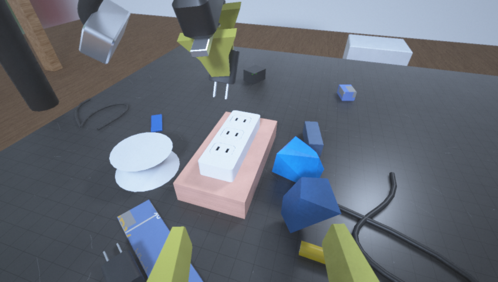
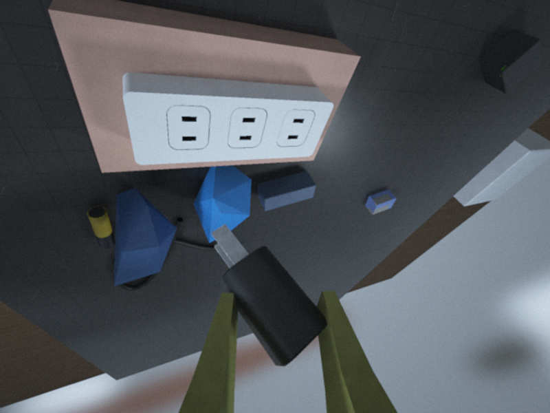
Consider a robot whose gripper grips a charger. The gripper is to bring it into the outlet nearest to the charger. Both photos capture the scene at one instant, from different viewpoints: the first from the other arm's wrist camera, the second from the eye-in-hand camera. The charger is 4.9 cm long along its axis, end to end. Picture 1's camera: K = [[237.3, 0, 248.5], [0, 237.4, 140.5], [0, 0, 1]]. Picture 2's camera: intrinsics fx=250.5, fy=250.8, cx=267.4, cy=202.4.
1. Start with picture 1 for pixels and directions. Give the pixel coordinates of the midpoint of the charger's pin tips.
[220, 97]
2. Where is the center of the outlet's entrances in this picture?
[222, 149]
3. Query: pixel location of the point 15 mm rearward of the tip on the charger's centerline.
[221, 83]
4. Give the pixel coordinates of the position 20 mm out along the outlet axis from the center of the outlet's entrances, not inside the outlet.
[221, 136]
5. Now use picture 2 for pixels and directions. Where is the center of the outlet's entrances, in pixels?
[189, 129]
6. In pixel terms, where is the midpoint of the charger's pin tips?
[219, 235]
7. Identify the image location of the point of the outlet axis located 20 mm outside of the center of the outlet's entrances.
[195, 151]
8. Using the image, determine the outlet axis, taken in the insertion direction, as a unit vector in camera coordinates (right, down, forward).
[-0.34, -0.74, 0.58]
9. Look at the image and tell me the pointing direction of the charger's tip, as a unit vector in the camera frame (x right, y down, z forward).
[-0.63, -0.69, 0.37]
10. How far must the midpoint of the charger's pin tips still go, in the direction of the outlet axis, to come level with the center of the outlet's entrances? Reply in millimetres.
72.9 mm
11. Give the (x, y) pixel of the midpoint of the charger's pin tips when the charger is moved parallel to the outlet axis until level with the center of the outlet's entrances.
[189, 131]
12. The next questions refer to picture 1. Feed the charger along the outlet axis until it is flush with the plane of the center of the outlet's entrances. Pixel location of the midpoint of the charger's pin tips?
[223, 149]
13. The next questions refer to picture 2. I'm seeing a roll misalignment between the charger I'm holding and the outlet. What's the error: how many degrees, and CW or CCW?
12° CCW
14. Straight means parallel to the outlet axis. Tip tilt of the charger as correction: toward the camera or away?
As correction, the tip should be tilted 8° away from the camera.
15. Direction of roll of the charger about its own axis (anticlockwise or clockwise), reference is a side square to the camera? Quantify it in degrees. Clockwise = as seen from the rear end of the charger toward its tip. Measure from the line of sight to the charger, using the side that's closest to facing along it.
11° clockwise
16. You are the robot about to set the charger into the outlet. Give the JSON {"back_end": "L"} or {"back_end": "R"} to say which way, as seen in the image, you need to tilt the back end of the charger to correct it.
{"back_end": "L"}
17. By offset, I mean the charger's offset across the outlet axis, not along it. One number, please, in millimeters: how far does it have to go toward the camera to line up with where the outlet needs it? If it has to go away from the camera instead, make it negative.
+1.6 mm
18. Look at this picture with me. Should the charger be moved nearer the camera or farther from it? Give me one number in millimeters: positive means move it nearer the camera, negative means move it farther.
+1.6 mm
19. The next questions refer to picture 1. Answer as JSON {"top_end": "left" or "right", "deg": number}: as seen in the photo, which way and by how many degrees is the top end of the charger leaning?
{"top_end": "right", "deg": 11}
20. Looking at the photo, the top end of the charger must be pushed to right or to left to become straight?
left
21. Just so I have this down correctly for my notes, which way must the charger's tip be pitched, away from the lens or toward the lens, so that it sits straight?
Away
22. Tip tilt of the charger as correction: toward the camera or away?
As correction, the tip should be tilted 17° away from the camera.
